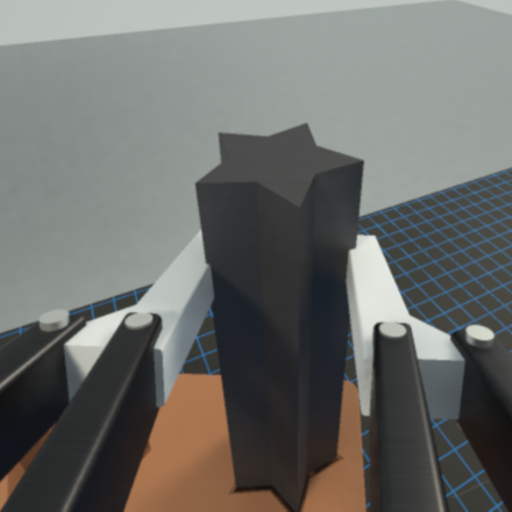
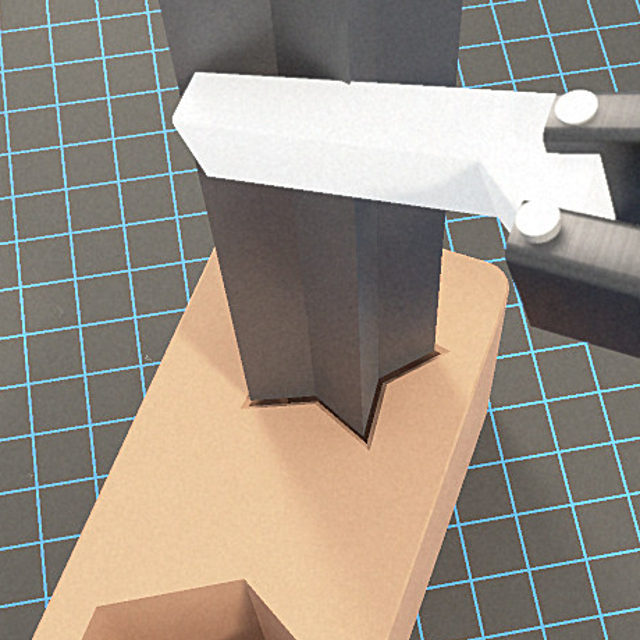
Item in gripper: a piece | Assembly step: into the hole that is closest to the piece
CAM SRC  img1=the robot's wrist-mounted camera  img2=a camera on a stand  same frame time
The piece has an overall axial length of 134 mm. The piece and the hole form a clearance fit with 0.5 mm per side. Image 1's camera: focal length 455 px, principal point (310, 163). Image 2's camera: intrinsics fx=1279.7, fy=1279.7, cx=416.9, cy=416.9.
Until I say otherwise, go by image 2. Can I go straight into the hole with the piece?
Yes. It's lined up and straight, so guide it straight in.
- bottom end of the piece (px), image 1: (283, 454)
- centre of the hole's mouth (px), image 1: (283, 455)
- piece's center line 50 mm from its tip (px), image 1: (282, 374)
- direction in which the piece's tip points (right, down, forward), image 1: [-0.02, 0.86, 0.51]
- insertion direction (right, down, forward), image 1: [-0.02, 0.86, 0.51]
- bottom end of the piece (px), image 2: (334, 348)
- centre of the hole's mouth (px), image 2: (336, 349)
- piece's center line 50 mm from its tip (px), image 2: (324, 216)
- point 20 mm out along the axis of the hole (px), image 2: (333, 302)
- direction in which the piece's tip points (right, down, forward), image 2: [-0.02, 0.40, 0.92]
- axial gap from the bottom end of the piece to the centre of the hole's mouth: 0.1 mm
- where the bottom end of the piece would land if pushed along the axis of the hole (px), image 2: (334, 349)
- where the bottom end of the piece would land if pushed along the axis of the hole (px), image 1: (283, 454)
